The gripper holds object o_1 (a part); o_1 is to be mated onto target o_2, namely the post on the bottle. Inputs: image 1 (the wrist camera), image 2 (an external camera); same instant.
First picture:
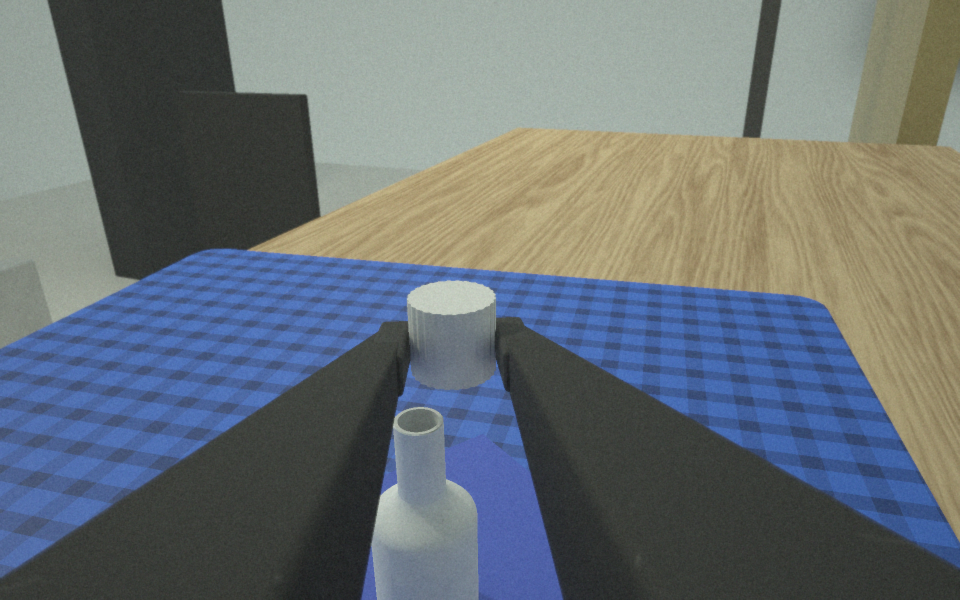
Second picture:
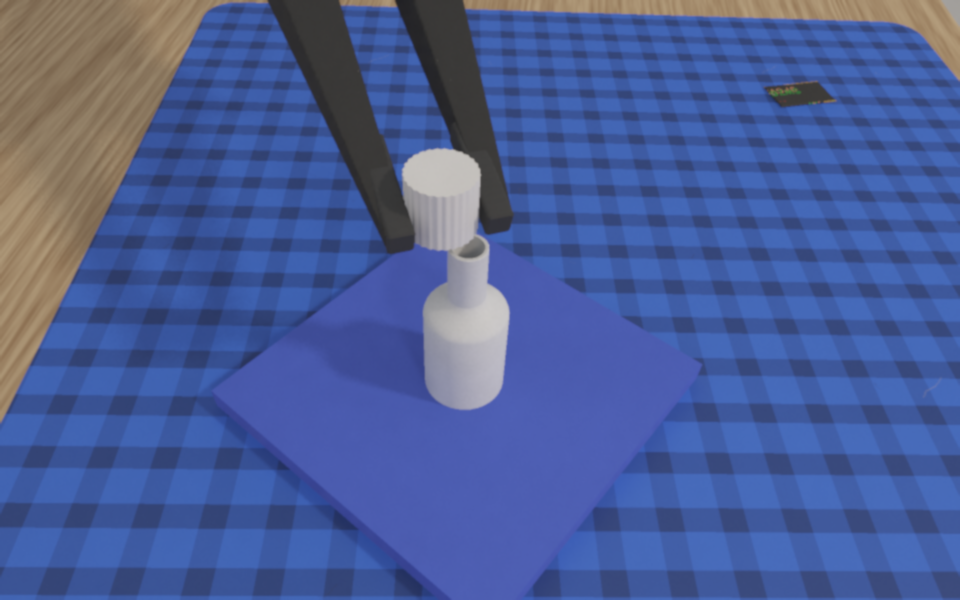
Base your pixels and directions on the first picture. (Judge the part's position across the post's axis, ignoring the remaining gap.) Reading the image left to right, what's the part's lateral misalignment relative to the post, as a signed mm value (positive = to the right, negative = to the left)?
+8.5 mm
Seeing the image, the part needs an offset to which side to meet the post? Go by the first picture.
The left
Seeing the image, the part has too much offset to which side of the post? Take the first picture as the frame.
The right
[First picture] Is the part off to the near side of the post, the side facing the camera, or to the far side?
far
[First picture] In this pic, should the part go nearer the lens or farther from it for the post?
Nearer
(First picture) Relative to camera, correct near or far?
Near
